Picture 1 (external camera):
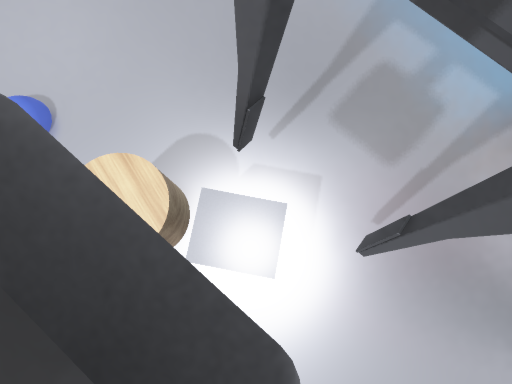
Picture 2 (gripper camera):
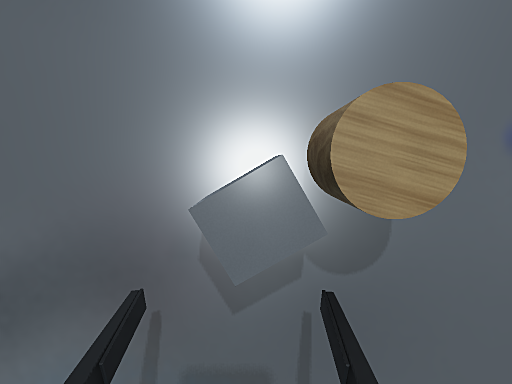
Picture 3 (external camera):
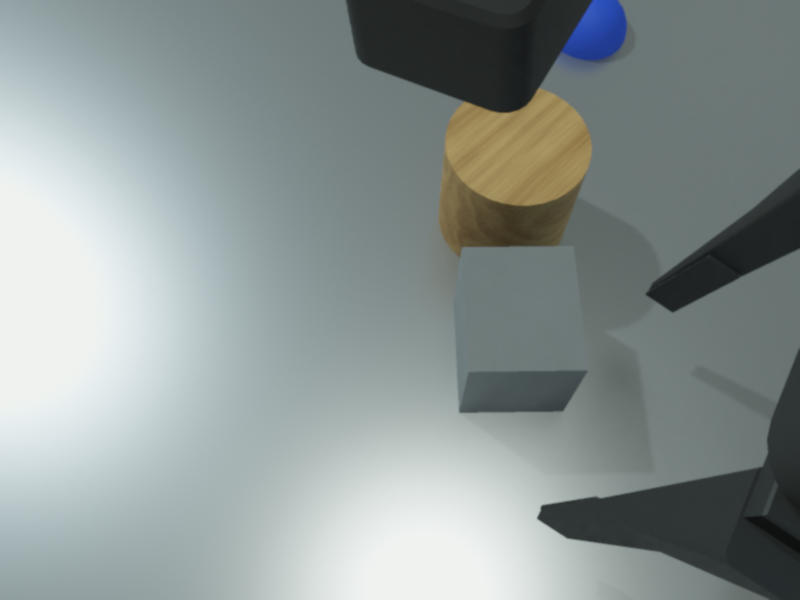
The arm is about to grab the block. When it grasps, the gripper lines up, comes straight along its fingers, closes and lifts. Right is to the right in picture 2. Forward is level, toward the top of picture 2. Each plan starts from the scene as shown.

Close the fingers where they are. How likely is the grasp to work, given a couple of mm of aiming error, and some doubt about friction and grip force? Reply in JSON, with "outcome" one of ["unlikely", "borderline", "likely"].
{"outcome": "unlikely"}

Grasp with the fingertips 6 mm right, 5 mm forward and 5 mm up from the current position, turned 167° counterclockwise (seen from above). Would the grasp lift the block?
No

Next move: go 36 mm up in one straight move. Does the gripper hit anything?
No.

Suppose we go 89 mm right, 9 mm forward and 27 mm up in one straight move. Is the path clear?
Yes

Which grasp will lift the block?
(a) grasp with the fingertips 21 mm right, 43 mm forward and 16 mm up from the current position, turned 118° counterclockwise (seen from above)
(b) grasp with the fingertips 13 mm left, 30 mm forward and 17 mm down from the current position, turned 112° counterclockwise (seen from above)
(b)

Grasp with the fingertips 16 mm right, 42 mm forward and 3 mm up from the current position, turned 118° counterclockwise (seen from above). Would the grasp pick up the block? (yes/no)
yes
